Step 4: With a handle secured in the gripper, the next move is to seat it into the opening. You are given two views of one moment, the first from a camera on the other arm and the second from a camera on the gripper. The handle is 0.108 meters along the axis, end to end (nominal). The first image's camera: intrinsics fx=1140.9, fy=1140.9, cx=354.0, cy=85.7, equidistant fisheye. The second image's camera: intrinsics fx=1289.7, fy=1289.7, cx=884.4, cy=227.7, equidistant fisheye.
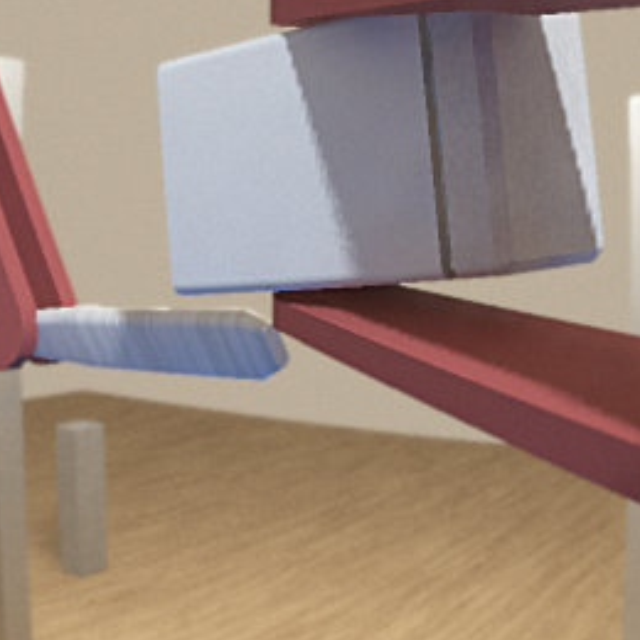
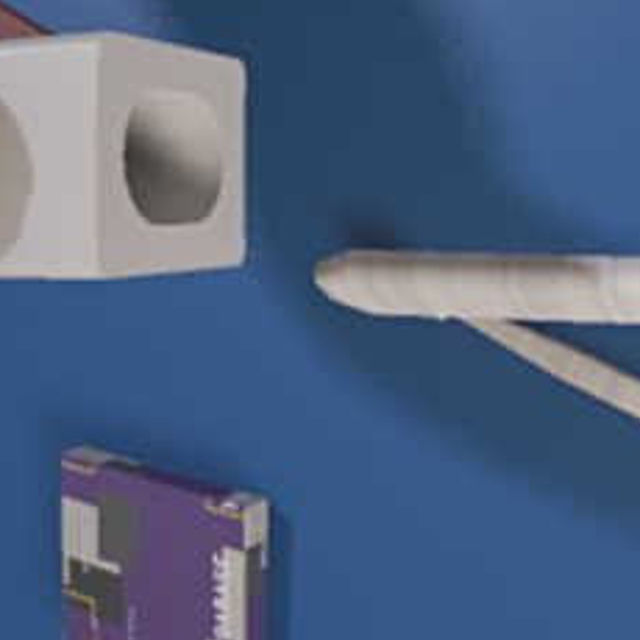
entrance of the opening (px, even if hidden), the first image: [228, 178]
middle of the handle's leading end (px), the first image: [277, 345]
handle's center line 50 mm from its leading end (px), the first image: [54, 335]
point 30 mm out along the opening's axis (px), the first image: [74, 200]
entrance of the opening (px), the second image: [176, 158]
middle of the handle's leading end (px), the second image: [327, 281]
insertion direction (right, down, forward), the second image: [-1.00, 0.01, 0.00]
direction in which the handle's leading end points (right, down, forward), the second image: [-1.00, -0.02, 0.03]
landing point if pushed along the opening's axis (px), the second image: [279, 280]
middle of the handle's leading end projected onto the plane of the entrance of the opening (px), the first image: [311, 345]
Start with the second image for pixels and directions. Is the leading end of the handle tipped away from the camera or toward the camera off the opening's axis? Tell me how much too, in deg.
away, 2°
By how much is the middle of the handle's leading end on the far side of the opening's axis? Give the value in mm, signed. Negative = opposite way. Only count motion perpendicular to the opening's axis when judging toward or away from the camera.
+21
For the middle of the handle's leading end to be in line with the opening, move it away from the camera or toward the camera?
toward
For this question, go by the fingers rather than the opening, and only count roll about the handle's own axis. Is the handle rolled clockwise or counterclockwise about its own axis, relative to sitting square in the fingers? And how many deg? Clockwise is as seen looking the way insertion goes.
clockwise, 25°
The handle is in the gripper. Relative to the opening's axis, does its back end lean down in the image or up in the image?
down
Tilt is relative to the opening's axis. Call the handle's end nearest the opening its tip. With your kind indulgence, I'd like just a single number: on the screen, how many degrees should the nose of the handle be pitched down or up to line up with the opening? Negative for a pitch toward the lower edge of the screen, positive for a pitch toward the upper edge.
-2°
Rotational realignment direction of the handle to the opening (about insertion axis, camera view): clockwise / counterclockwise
counterclockwise
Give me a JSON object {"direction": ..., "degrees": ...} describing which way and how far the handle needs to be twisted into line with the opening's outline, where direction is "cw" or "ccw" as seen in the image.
{"direction": "ccw", "degrees": 26}
